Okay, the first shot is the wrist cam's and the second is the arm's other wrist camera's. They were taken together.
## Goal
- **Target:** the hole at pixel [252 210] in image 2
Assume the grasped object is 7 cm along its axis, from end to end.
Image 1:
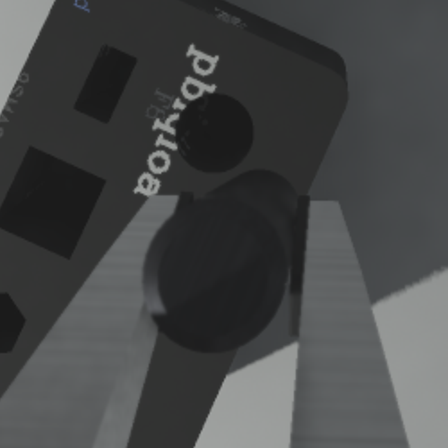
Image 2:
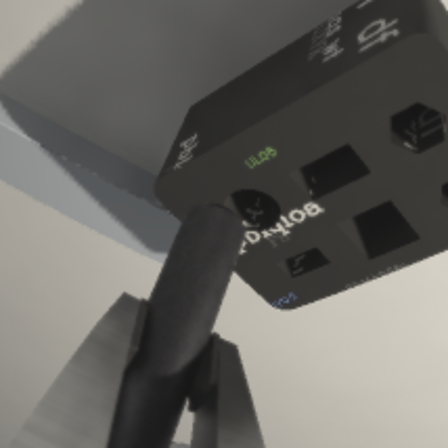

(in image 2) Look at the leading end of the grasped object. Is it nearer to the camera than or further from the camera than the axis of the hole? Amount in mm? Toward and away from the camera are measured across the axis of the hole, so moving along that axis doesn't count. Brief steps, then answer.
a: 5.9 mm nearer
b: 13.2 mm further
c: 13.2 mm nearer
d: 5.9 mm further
Image 2: leading end at (218, 218), hole at (252, 210)
Image 1: leading end at (259, 212), hole at (214, 133)
Let g be the gap along the axis, d the offset away from image 2's camera, and s the offset to the right in image 2
s ≈ -8.2 mm
In image 2 it looks 3.9 mm out along the axis: 0.7 g + 0.71 d + 0.02 s = 3.9
In image 1 it looks 7.1 mm out along the axis: 0.24 g - 0.64 d + 0.73 s = 7.1
Solving: g = 19.2 mm, d = -13.2 mm
So: c

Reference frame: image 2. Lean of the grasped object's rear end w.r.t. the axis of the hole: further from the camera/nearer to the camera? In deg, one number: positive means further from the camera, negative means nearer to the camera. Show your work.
Leading end at (218, 218)
50 mm back along its center line: (145, 404)
If it were straight, that would be at (163, 393)
The difference has a component of 19.9 px further from the camera
At about 2.13 px/mm, that's 19.9 / 2.13 = 9.3 mm
Its rear end leans asin(9.3 / 50) = 11° that way, so its leading end points nearer to the camera
So: 11

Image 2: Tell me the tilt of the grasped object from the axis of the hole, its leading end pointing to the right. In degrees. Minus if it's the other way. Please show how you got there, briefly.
Leading end at (218, 218)
50 mm back along its center line: (145, 404)
If it were straight, that would be at (163, 393)
The difference has a component of 16.2 px to the left
At about 5.04 px/mm, that's 16.2 / 5.04 = 3.2 mm
Its rear end leans asin(3.2 / 50) = 4° that way, so its leading end points to the right
So: 4
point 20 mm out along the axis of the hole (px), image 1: (198, 155)
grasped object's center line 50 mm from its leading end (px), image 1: (231, 250)
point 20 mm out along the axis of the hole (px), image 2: (239, 262)
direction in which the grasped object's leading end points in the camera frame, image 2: [0.27, -0.67, 0.69]
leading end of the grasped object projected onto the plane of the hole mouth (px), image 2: (233, 169)
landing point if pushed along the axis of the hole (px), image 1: (267, 184)
